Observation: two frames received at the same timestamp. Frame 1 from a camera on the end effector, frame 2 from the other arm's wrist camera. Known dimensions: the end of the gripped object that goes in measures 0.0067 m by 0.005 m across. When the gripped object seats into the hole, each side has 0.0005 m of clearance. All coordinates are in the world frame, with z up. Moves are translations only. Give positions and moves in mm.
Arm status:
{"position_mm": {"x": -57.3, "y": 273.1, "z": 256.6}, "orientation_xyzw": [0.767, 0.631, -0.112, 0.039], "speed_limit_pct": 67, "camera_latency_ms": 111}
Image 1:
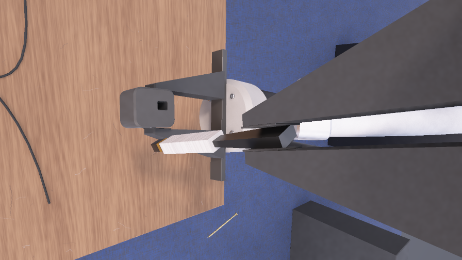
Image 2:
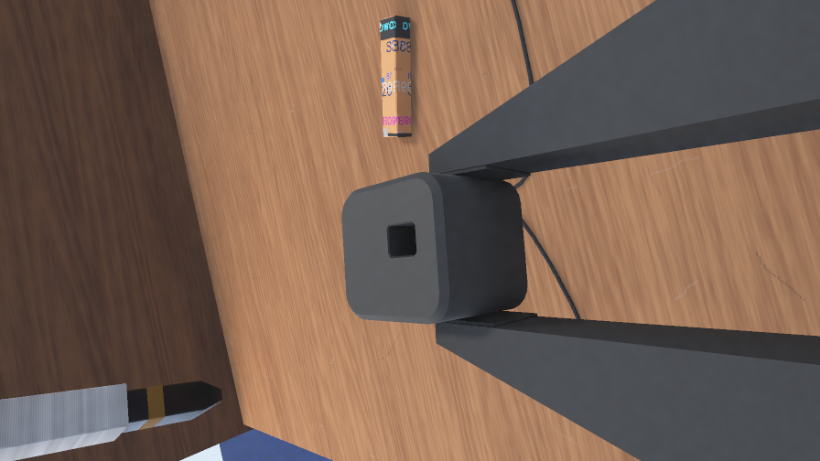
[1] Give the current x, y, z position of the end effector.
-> {"x": -57.3, "y": 273.1, "z": 256.6}
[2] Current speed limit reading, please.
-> 67%
